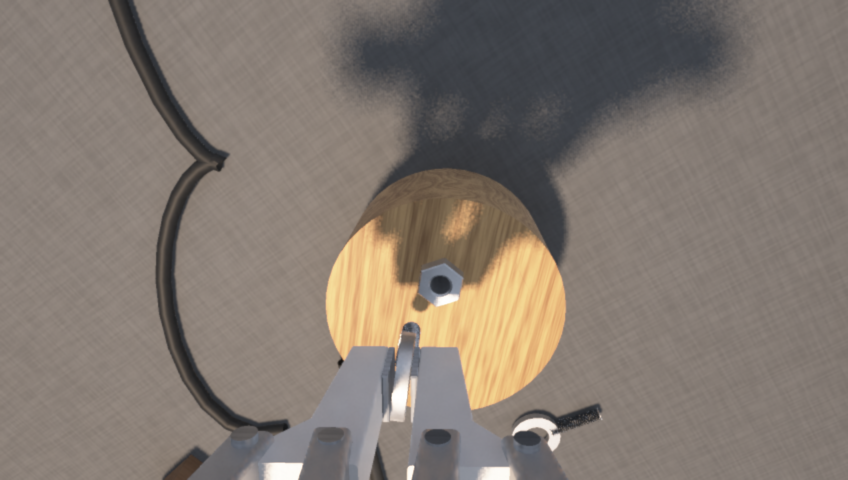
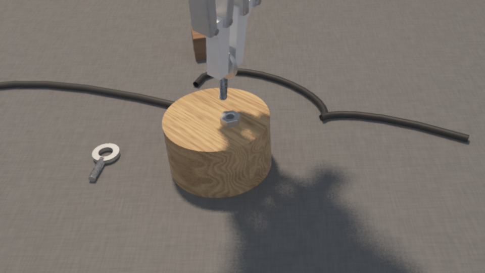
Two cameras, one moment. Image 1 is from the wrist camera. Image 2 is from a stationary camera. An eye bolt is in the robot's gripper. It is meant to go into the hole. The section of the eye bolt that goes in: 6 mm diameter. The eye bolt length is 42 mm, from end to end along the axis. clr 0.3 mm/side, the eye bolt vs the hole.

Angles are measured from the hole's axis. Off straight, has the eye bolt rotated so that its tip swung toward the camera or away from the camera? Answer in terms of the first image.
Away from the camera
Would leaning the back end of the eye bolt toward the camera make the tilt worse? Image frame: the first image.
Yes
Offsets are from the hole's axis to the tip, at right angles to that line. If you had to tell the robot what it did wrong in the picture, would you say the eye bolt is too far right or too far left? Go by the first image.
I'd say it's too far left.
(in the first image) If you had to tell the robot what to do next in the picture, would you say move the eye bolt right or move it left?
I'd say move it right.
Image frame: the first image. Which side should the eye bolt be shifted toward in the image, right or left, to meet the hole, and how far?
Right, 7.7 mm
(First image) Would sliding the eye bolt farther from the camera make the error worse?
Yes
